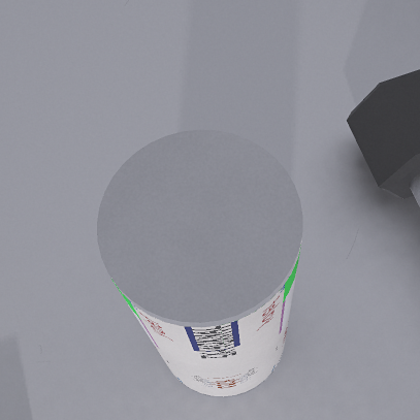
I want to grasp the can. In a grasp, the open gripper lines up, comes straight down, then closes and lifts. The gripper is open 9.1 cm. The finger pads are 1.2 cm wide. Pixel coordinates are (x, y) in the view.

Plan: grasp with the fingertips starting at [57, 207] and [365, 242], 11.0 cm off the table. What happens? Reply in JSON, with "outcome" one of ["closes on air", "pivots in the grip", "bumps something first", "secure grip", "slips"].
{"outcome": "secure grip"}
